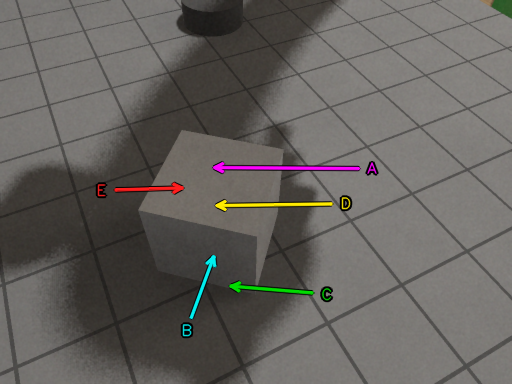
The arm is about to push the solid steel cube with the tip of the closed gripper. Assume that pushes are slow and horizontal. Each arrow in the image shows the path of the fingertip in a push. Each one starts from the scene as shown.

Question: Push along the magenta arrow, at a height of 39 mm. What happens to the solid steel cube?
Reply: It slides, and turns counterclockwise by about 35° (seen from above).

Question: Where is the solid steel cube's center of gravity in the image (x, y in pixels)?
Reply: (218, 212)

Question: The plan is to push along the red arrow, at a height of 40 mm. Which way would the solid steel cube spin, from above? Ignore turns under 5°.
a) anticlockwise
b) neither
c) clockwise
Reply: b

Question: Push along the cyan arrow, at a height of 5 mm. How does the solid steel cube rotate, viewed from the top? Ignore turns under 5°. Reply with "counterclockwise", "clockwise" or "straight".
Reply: straight
